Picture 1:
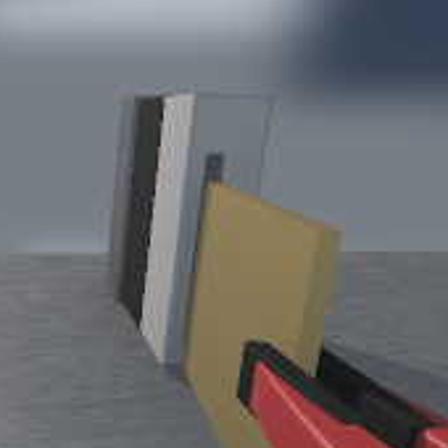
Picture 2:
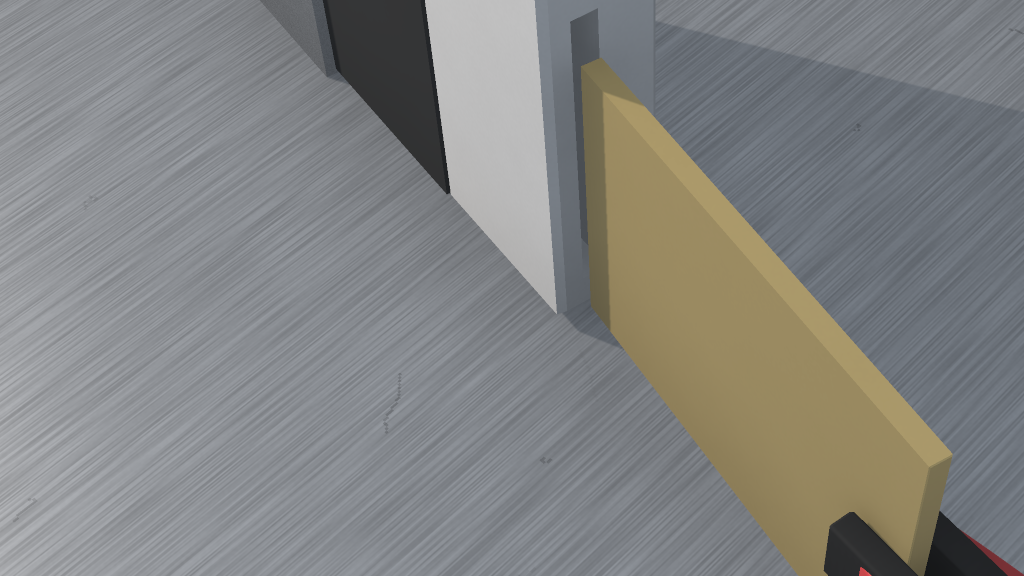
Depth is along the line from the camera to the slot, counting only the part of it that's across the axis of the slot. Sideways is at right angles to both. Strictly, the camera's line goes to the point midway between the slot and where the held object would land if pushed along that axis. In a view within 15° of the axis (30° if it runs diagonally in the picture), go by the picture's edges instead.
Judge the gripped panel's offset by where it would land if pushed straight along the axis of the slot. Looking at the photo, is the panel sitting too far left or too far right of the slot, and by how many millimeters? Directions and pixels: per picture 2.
Too far left, 4 mm

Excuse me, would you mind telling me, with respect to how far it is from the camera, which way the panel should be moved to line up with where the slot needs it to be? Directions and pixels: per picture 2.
Nearer the camera

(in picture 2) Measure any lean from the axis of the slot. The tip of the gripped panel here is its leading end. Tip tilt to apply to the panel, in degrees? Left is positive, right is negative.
+4°

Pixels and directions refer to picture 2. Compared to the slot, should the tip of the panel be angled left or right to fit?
Left.

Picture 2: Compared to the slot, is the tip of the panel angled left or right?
Right.
